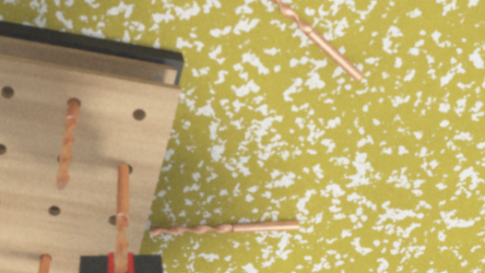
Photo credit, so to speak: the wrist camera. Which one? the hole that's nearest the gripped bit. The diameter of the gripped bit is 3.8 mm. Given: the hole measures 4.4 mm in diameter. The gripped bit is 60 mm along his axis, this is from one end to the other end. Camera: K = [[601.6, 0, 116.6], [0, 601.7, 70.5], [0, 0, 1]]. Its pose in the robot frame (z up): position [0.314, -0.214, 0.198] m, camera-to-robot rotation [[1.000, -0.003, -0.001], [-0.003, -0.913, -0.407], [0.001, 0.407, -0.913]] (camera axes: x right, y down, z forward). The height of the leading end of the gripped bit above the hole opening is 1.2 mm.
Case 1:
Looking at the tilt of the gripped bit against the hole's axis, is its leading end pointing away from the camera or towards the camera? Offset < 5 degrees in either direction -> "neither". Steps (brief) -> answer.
If it were straight, the gripped bit would be seen about 33° from end-on
It's seen about 33° from end-on
Its rear end leans 33 - 33 = 0°
Answer: neither
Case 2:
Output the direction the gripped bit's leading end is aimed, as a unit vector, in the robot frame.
[0.02, 0.00, -1.00]
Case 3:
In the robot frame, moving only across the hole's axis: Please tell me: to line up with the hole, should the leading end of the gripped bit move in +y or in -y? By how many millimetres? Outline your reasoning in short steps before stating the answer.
Move right ≈ 1.0 mm, along [1.00, 0.02, 0.00]
Move away from the camera ≈ 1.5 mm, along [0.02, -1.00, 0.00]
y: 1.0 × 0.02 + 1.5 × -1.0 = -1.5 mm
Answer: -y, 1.5 mm
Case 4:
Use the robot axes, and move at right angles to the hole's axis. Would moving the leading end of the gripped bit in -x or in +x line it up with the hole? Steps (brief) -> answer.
Move right ≈ 1.0 mm, along [1.00, 0.02, 0.00]
Move away from the camera ≈ 1.5 mm, along [0.02, -1.00, 0.00]
x: 1.0 × 1.0 + 1.5 × 0.02 = 1.0 mm
Answer: +x
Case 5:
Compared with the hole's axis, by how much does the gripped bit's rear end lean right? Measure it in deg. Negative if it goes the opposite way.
-1
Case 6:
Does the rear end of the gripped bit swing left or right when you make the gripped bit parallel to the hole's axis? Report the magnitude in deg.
Right, 1 degree
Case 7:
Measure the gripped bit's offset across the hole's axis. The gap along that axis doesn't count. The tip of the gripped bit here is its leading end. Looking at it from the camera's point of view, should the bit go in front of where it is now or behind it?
behind
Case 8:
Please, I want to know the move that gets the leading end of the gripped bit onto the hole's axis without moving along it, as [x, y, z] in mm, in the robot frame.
[1.1, -1.4, 0.0]
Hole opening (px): (126, 169)
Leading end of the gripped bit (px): (123, 168)
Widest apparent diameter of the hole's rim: 13 px
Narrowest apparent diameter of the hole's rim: 11 px
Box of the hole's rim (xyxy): [119, 164, 132, 175]
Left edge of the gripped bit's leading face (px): (117, 168)
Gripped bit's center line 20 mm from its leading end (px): (122, 204)
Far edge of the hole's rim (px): (126, 175)
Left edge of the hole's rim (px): (119, 169)
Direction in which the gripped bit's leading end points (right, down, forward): [0.02, -0.41, 0.91]
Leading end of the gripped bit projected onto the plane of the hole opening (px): (123, 166)
